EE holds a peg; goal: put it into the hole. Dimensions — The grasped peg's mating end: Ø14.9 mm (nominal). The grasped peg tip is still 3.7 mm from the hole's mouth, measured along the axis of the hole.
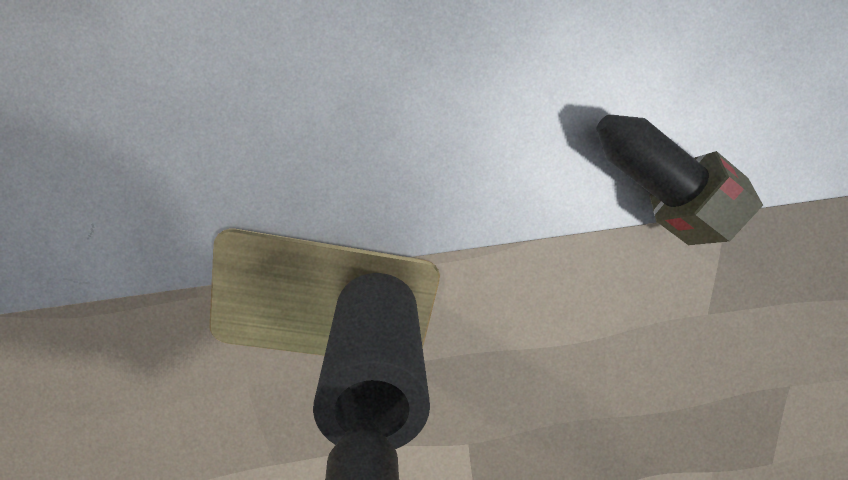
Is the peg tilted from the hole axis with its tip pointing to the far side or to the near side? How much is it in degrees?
Near side, 3°
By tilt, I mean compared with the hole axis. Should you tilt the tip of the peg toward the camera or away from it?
away
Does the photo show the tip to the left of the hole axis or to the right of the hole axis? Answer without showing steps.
Left
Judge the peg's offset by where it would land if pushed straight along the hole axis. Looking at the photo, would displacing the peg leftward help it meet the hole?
No
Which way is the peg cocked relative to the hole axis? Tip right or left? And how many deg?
Left, 2°
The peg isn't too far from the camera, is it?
Yes, it is.
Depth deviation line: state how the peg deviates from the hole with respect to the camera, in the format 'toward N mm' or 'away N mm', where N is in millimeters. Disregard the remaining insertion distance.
away 1 mm
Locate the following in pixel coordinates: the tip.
(363, 427)
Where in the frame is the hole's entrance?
(372, 410)
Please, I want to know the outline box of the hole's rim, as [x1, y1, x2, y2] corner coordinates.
[334, 380, 409, 439]
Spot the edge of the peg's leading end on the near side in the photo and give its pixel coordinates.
(363, 418)
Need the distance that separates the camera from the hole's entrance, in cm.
10.9 cm
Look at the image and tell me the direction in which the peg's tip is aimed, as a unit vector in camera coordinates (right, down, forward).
[-0.12, -0.39, 0.91]
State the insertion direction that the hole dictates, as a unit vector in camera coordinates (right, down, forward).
[-0.08, -0.34, 0.94]
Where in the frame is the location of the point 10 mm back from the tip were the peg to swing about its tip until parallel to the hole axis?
(360, 463)
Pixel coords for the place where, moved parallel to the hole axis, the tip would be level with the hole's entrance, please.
(364, 415)
